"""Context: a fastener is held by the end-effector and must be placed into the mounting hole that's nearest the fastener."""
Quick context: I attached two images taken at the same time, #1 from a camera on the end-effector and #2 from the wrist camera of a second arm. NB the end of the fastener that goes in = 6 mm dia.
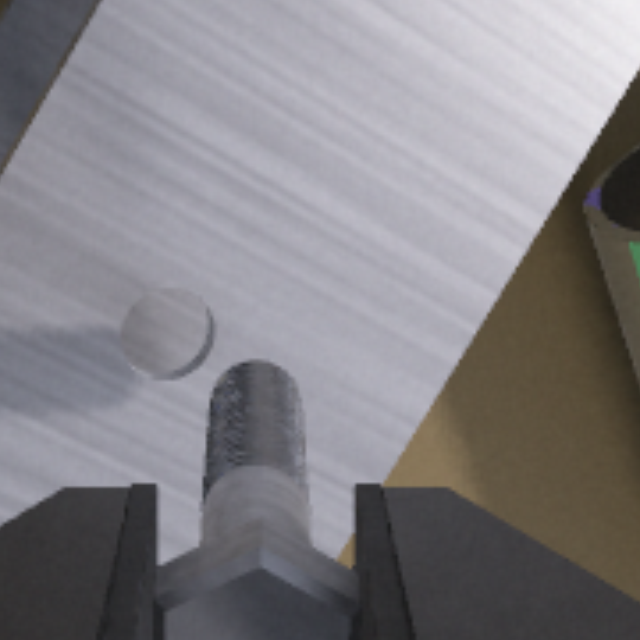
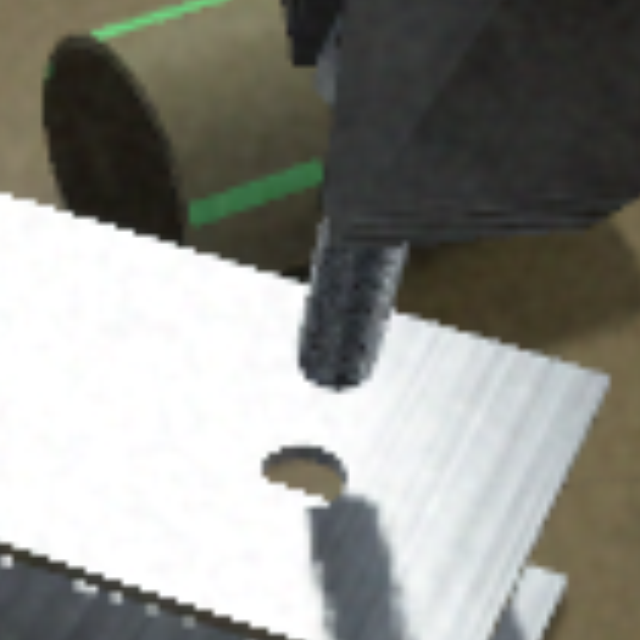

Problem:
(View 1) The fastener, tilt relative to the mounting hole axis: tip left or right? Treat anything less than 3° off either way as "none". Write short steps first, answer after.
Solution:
Tip at (256, 401)
30 mm back along its center line: (256, 605)
If it were straight, that would be at (445, 600)
The difference has a component of 181.0 px left
At about 19.6 px/mm, that's 181.0 / 19.6 = 9.2 mm
Its rear end leans asin(9.2 / 30) = 18° that way, so its tip points right
So: right

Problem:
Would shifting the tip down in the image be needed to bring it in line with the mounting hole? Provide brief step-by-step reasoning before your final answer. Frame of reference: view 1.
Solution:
Tip at (256, 401), mounting hole at (168, 334)
Gap along the axis ≈ 7.9 mm
Pushed straight in, it lands at (220, 364)
Its miss has a component of 34.5 px down in the image
Scale that way ≈ 14.03 px/mm
Offset = 34.5 / 14.03 = 2.5 mm
So: no
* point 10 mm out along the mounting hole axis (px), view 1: (210, 381)
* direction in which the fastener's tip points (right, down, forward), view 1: [0.00, -0.31, 0.95]
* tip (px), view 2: (334, 357)
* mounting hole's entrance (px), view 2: (303, 475)
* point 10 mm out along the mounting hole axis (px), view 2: (313, 372)
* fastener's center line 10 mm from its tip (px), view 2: (353, 281)
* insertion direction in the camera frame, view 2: [-0.05, 0.66, 0.75]
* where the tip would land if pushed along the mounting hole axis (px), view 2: (326, 438)

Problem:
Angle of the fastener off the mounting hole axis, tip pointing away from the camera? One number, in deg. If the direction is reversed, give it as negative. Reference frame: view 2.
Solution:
18

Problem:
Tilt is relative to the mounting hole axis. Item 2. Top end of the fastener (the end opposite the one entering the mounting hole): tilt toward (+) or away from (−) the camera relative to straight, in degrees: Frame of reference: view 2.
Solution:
18°
